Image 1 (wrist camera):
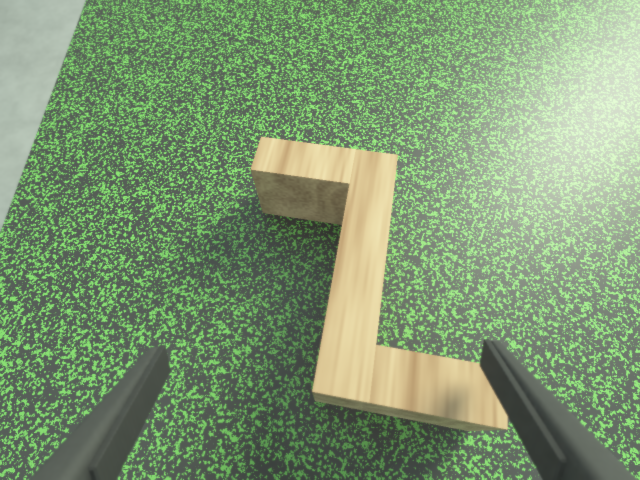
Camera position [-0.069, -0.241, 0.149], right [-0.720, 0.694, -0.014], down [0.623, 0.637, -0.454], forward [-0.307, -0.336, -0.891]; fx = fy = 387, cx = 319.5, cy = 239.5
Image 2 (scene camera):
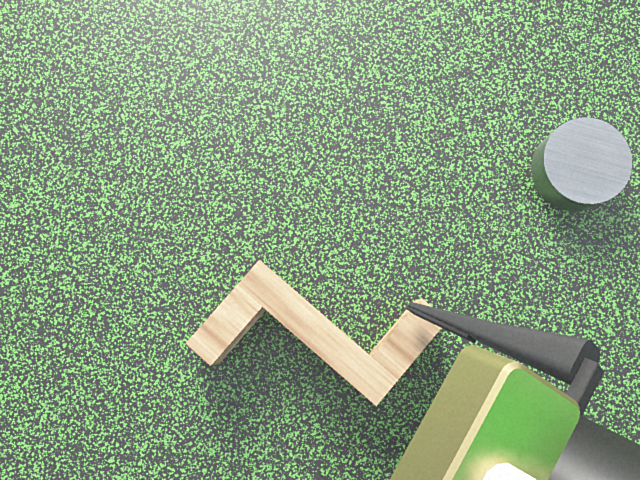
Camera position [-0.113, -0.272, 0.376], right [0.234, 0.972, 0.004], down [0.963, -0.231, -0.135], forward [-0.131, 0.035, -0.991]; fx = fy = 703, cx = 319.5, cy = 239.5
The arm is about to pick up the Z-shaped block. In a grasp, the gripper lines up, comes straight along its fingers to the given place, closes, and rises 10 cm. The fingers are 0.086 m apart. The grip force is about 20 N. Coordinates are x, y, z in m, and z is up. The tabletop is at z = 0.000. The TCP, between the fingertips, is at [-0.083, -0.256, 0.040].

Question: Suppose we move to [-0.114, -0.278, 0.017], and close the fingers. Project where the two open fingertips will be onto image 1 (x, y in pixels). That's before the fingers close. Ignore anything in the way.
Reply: [228, 267] and [459, 262]

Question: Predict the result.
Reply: It's held firmly, and lifts cleanly.

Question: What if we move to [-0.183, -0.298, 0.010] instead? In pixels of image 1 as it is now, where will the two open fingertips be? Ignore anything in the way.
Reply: [323, 148] and [510, 144]

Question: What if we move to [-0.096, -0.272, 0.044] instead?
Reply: [169, 284] and [465, 278]

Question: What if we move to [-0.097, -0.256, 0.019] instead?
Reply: [225, 339] and [483, 335]
